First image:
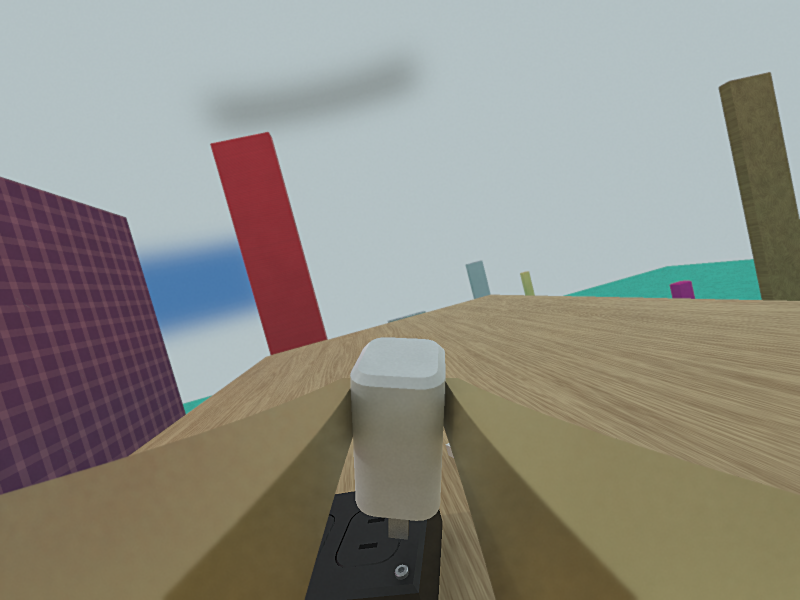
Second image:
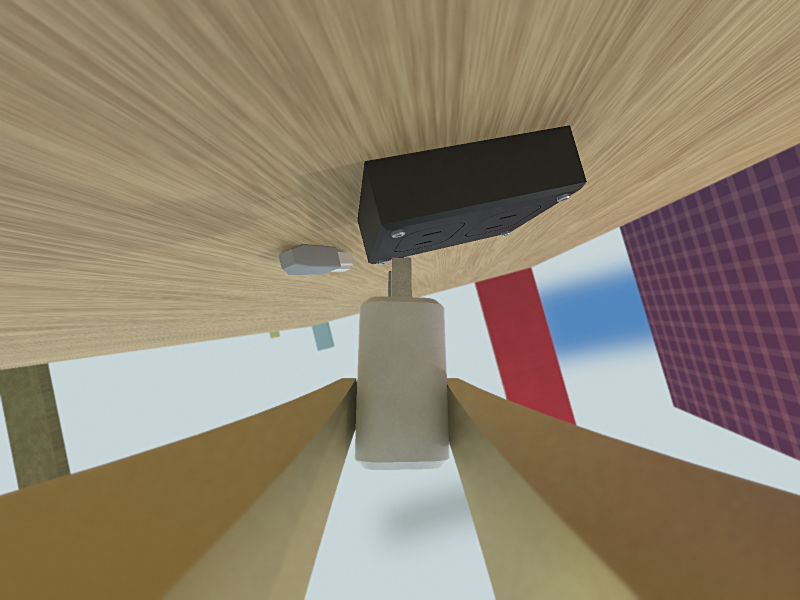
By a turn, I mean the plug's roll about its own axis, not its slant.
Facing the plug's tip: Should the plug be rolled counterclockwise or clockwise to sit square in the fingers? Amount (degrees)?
clockwise, 6.8°

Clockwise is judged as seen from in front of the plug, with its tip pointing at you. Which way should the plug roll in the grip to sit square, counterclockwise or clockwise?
clockwise

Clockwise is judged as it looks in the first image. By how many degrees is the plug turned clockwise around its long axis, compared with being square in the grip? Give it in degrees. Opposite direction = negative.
6.8

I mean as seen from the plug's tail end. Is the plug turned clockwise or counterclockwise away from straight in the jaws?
clockwise
